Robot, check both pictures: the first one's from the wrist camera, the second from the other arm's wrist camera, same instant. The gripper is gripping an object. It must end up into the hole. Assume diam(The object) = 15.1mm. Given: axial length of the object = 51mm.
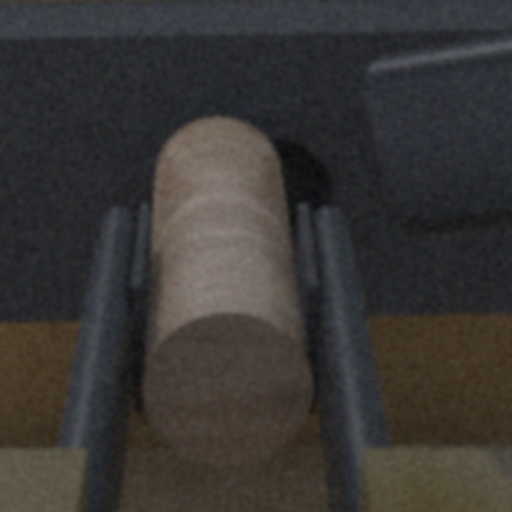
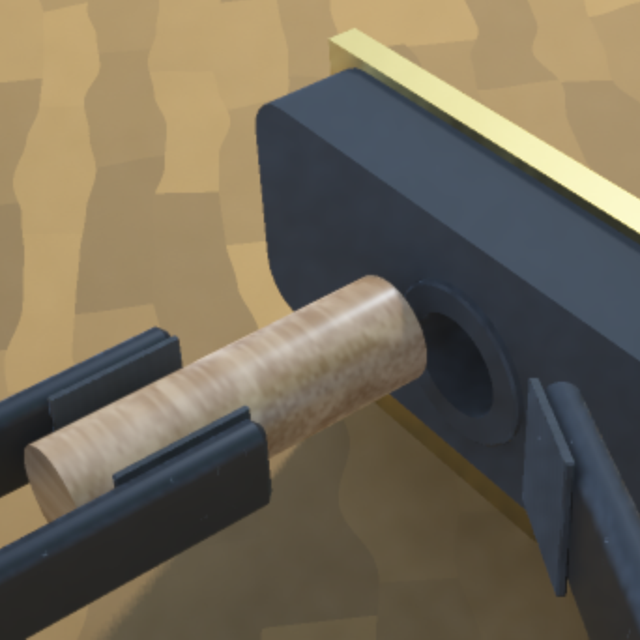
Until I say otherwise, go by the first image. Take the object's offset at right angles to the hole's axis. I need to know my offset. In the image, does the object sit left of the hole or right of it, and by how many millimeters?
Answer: Left of it, 6.6 mm
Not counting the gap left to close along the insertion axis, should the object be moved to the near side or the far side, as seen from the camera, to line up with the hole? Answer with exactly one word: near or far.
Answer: far
